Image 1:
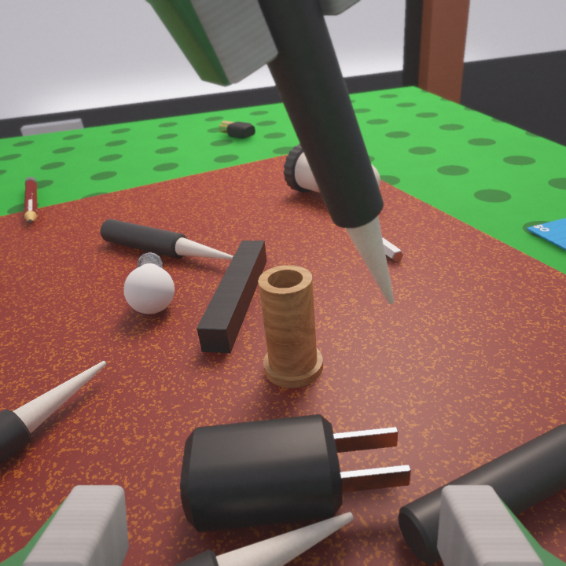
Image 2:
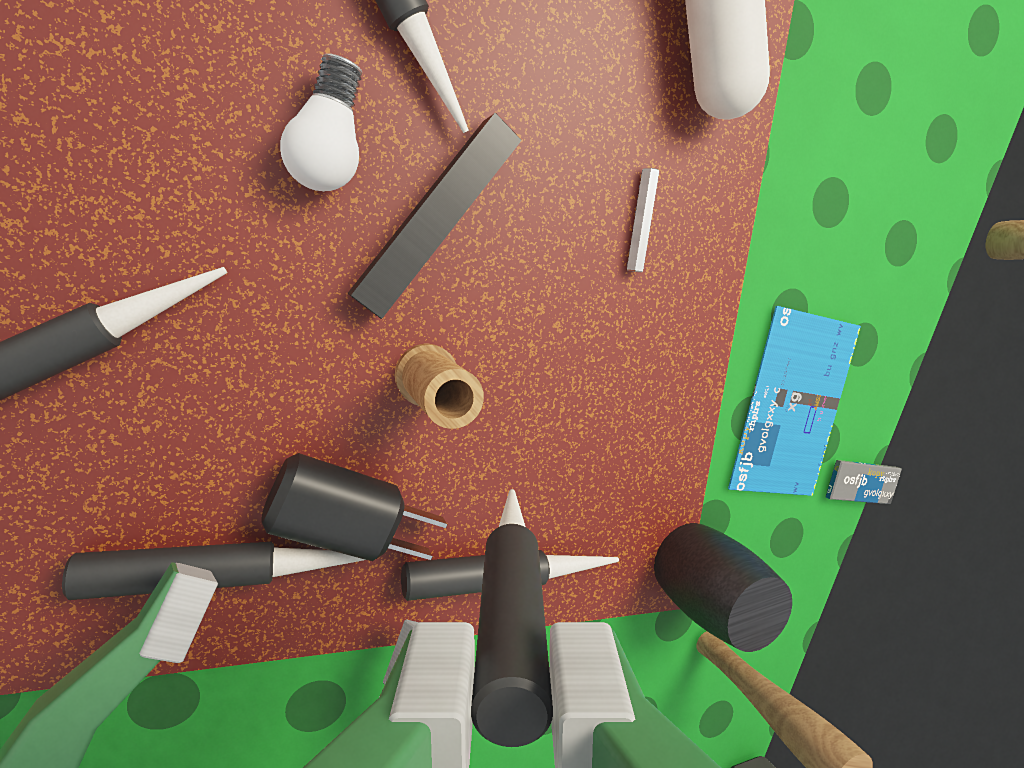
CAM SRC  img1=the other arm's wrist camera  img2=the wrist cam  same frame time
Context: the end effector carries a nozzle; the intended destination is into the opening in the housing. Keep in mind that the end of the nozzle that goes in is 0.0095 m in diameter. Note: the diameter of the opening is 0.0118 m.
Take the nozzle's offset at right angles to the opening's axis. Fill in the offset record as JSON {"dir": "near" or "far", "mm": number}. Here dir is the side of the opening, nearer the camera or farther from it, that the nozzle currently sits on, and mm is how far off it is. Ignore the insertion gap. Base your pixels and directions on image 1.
{"dir": "near", "mm": 16}
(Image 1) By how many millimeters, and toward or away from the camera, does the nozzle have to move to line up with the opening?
16 mm away from the camera.
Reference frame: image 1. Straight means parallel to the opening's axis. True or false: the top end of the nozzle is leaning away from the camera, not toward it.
False
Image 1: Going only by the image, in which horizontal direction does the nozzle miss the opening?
Rightward
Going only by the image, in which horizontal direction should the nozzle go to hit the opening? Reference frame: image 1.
Leftward
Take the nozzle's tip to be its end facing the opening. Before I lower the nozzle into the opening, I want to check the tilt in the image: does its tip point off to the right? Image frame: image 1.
Yes
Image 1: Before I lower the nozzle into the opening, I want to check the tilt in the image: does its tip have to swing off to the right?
No
